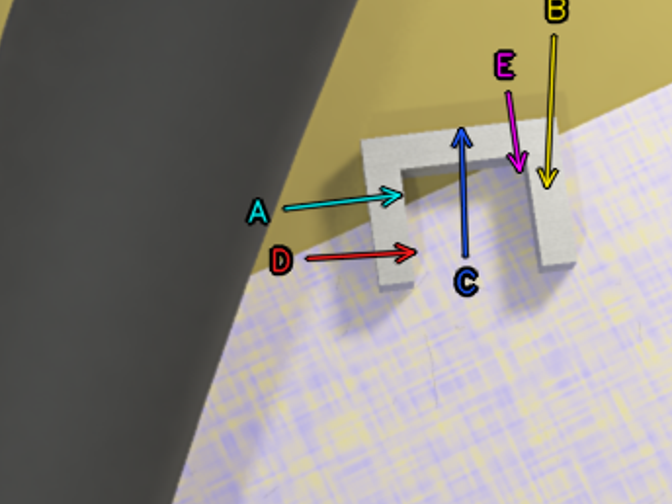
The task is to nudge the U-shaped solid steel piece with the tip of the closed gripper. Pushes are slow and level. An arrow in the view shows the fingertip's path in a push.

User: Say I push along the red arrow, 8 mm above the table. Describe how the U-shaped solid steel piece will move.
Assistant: It slides, and turns counterclockwise by about 15° (seen from above).
